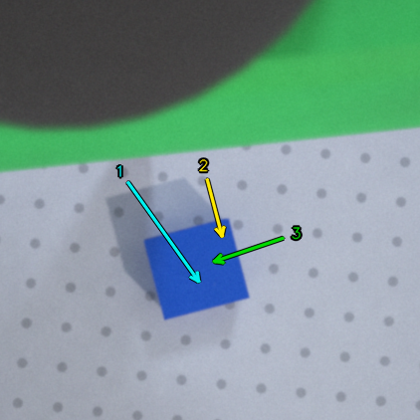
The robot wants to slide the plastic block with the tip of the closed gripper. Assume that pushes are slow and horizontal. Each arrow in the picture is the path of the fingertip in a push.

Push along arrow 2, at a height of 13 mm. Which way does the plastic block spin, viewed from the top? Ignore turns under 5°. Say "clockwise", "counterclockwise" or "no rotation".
clockwise

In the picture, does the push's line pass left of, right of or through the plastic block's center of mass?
Right of it

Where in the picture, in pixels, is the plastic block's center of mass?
(195, 267)

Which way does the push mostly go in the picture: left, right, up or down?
down

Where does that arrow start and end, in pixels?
From (207, 179) to (222, 235)
